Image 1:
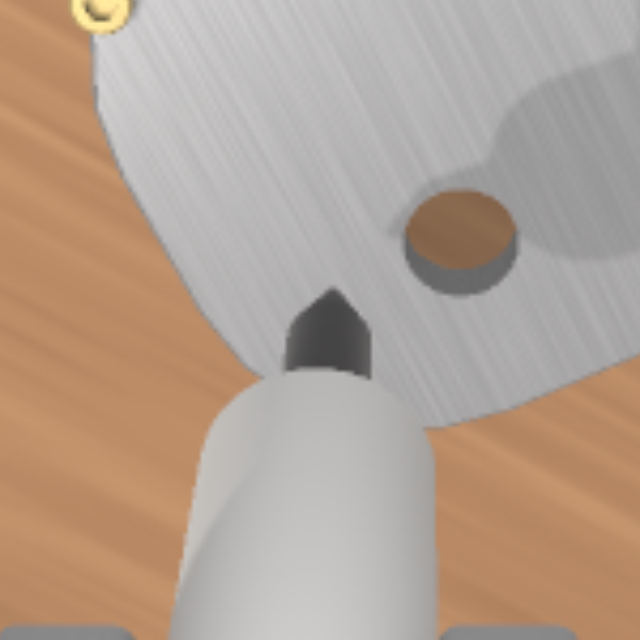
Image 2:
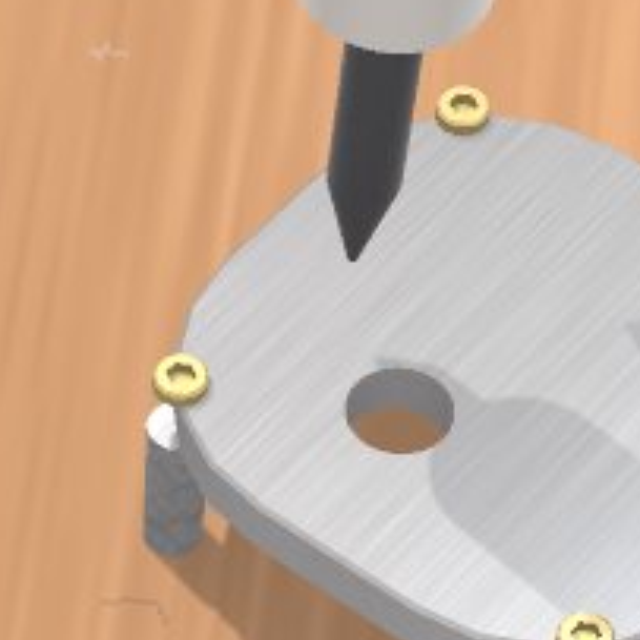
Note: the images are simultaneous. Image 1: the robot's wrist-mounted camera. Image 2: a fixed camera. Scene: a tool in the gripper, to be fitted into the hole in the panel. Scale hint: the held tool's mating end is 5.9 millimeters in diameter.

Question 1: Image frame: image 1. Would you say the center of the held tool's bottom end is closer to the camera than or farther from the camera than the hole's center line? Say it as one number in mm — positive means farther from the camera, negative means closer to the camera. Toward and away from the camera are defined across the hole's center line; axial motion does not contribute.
+0.5

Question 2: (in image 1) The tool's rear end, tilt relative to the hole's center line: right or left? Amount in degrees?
0°

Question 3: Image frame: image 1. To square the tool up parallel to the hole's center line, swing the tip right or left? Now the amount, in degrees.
0°

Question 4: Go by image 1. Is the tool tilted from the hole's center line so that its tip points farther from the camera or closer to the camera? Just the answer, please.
Farther
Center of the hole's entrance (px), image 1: x=461, y=243
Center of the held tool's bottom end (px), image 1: x=333, y=293
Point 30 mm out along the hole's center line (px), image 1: x=466, y=432
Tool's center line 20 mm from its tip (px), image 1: x=323, y=413
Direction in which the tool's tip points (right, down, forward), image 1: [0.00, -0.48, 0.88]
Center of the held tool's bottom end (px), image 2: x=352, y=257
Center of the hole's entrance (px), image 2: x=399, y=410
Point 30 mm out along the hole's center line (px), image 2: x=432, y=142
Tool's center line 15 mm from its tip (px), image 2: x=373, y=119
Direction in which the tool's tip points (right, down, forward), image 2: [-0.02, 0.50, 0.87]
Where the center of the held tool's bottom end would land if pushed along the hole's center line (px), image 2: x=345, y=328
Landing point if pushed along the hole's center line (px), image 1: x=337, y=245
